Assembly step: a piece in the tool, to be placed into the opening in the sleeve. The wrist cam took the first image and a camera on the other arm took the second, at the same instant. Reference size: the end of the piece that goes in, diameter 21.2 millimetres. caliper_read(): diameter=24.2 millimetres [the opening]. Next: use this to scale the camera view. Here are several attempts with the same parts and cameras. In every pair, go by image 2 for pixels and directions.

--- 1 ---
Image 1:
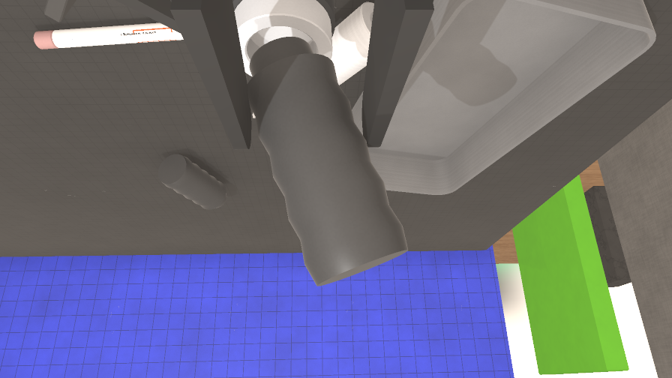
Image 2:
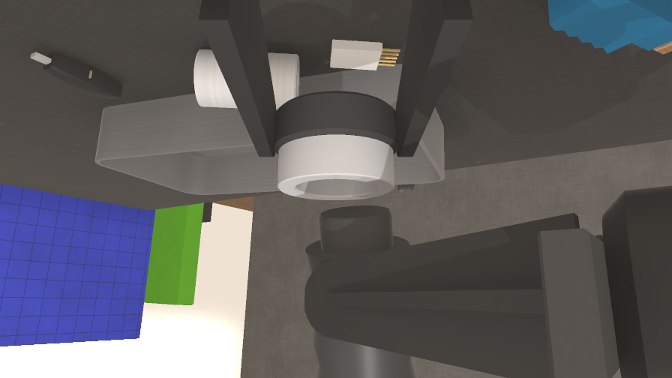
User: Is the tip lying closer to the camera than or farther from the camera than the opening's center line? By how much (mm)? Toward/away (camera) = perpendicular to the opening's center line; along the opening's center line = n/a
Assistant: 4.2 mm closer
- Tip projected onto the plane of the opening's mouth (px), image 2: x=354, y=185
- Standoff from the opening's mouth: 7.7 mm

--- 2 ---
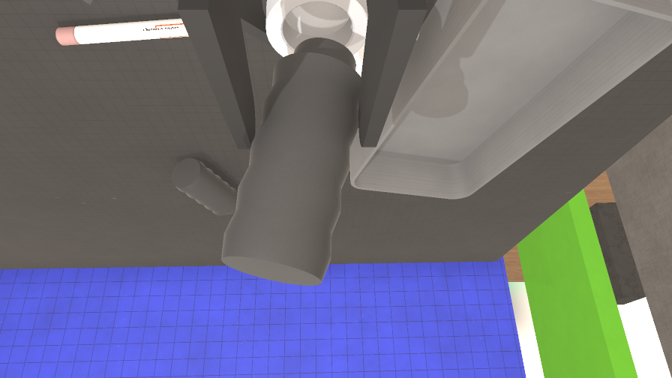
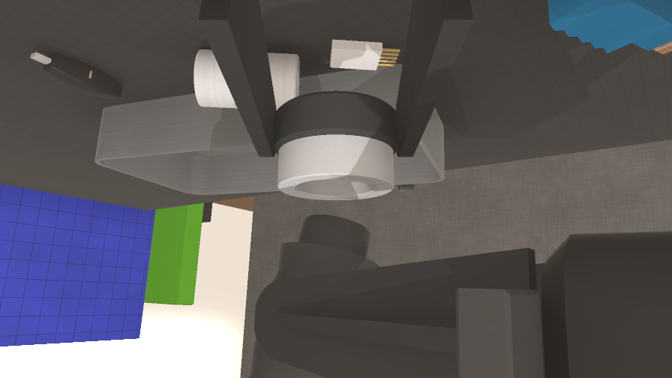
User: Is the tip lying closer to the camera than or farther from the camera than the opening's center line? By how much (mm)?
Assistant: 2.5 mm farther
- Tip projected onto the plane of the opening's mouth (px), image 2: x=337, y=190
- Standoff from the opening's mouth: 11.1 mm
